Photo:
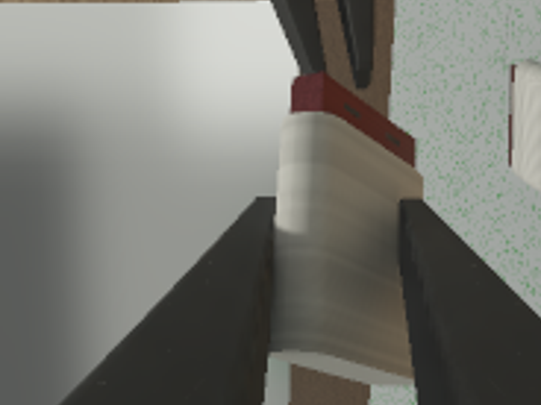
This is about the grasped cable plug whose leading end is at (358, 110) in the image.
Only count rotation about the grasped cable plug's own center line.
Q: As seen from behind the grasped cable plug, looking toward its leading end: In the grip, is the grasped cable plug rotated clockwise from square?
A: no
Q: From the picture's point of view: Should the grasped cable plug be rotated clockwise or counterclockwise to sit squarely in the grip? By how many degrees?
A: clockwise, 31.0 degrees
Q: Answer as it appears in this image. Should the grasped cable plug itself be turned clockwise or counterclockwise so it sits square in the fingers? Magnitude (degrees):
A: clockwise, 31.0 degrees
